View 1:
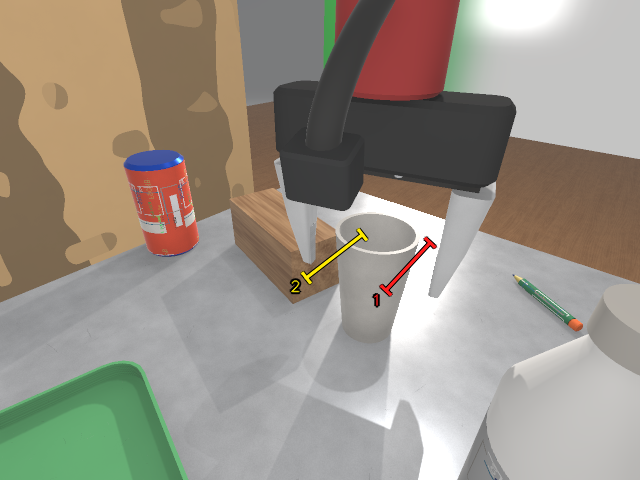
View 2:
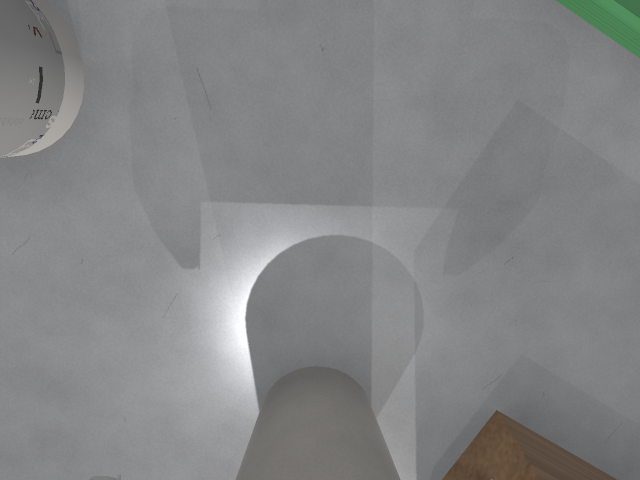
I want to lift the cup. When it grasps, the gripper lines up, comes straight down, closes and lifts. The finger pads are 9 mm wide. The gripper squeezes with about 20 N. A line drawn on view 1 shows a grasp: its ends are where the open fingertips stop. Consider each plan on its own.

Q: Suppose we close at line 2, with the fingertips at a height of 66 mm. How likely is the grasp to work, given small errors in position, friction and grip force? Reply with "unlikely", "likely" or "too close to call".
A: unlikely

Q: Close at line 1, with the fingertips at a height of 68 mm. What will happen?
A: A finger hits the cup on the way in.
